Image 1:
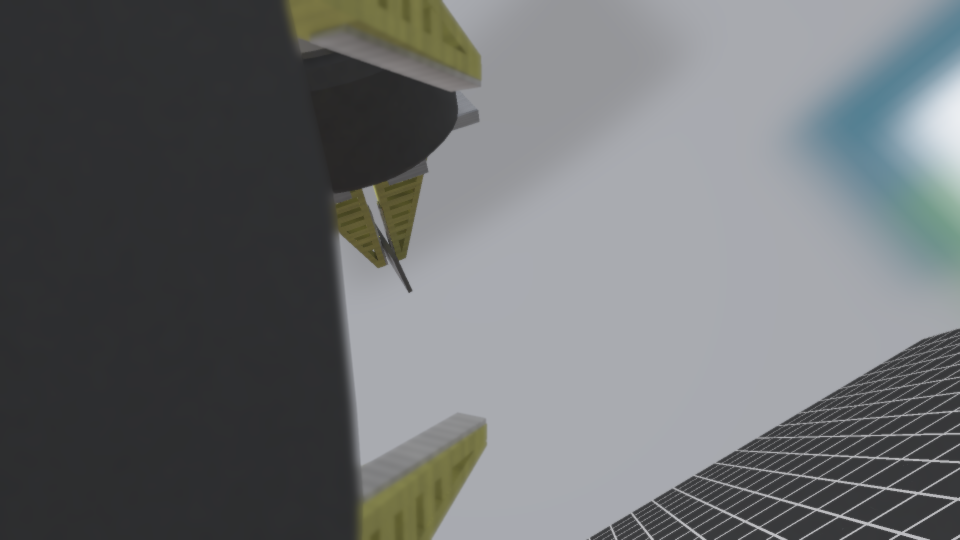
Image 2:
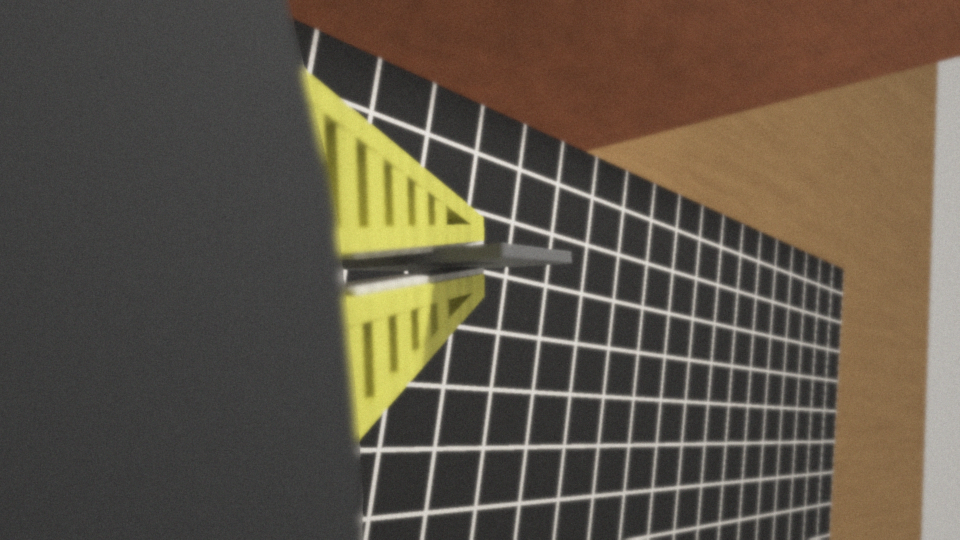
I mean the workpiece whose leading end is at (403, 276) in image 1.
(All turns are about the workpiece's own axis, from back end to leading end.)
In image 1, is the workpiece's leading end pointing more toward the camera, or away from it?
toward

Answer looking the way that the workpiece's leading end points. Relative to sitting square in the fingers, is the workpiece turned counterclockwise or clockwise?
clockwise

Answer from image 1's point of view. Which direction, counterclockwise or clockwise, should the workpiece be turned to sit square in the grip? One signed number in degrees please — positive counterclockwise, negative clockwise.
-6
